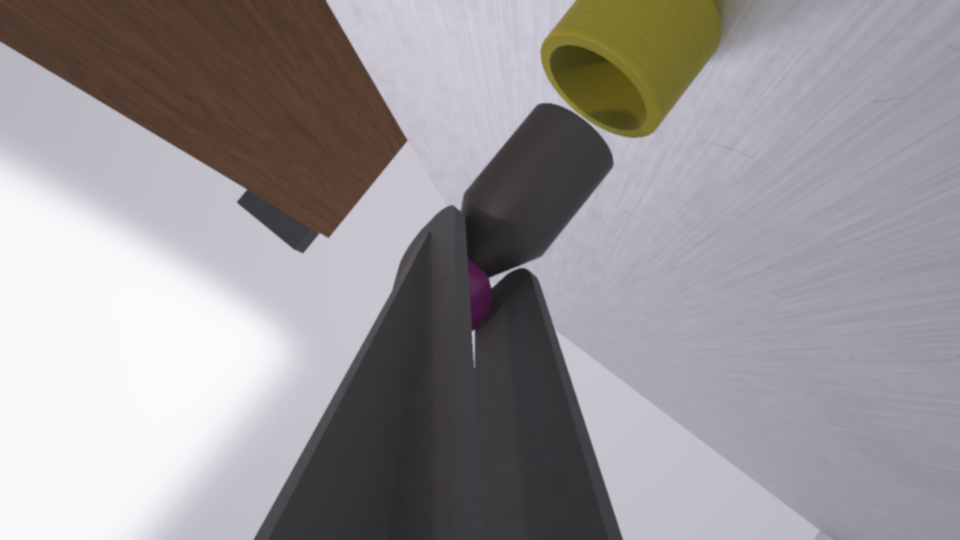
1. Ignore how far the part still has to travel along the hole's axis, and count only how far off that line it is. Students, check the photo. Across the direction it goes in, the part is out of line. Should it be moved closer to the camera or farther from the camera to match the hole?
Farther
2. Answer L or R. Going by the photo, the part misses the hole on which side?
R
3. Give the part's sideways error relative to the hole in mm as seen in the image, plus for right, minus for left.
+2.5 mm
